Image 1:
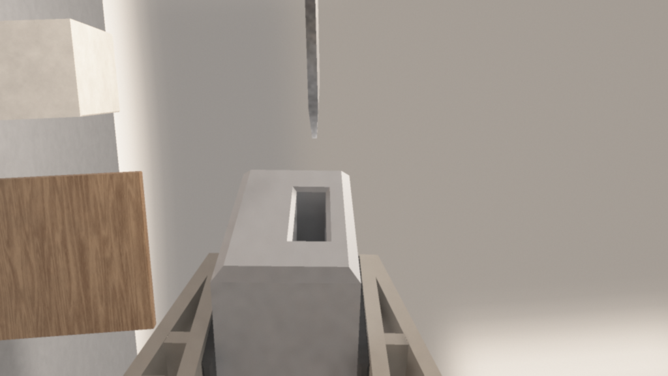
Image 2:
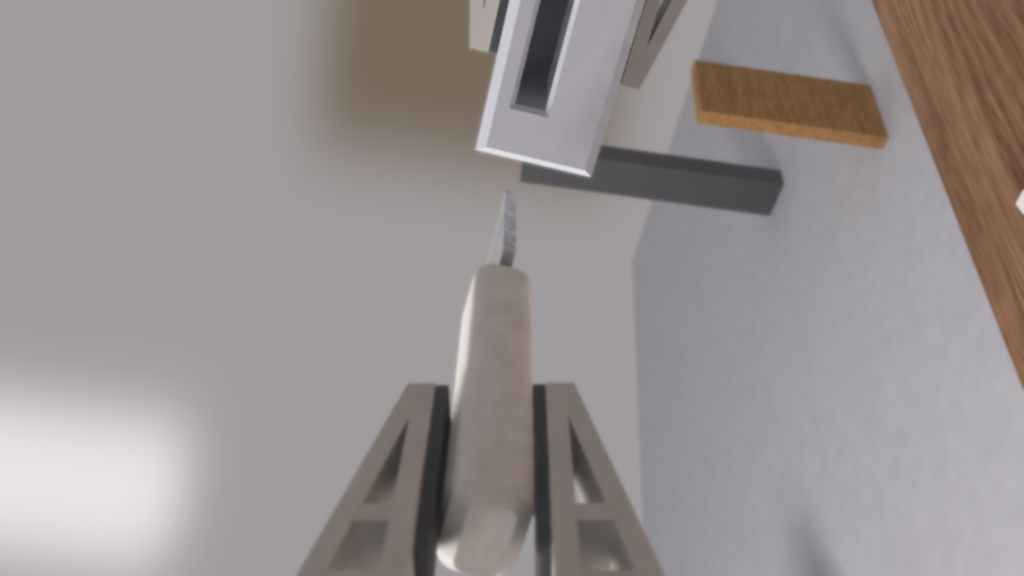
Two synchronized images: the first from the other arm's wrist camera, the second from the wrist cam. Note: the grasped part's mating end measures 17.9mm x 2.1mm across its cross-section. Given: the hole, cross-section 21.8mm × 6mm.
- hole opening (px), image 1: [310, 211]
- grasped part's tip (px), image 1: [315, 127]
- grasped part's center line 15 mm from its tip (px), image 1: [313, 65]
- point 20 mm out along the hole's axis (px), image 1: [311, 109]
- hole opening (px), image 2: [543, 54]
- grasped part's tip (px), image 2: [500, 220]
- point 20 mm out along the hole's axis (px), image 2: [540, 92]
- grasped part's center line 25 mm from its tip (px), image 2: [497, 278]
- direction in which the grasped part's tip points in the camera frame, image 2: [0.01, -0.47, 0.88]
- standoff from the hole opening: 6 mm
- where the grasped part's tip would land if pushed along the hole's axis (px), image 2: [502, 206]
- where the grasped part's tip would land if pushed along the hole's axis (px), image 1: [315, 151]
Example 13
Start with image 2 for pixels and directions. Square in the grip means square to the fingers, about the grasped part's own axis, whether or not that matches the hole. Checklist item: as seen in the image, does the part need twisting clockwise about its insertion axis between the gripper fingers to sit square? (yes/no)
No
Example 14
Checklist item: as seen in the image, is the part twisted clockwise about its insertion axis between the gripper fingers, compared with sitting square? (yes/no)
Yes
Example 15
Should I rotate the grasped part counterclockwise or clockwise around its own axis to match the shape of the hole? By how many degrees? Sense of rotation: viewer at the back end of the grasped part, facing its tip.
counterclockwise, 1°
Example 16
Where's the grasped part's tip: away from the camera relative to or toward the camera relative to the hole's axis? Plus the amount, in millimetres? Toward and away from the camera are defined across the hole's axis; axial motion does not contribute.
away, 32 mm
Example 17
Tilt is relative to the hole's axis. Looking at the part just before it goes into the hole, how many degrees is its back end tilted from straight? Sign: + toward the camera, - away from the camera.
+4°
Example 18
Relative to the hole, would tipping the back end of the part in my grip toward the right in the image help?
No
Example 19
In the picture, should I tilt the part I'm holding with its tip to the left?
No
